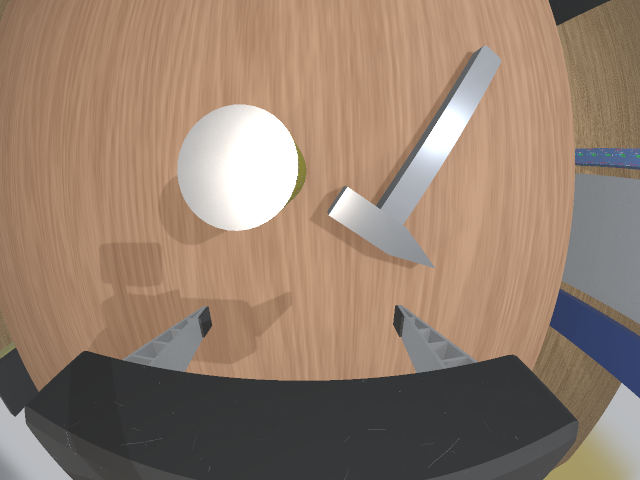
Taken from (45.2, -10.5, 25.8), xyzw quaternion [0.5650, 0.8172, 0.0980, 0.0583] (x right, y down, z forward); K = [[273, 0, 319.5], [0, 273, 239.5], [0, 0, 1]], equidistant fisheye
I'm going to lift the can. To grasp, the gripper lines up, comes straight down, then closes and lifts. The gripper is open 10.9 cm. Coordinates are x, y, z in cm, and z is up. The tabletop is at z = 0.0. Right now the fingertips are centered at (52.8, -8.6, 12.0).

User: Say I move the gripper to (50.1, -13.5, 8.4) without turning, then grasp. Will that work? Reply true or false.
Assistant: false
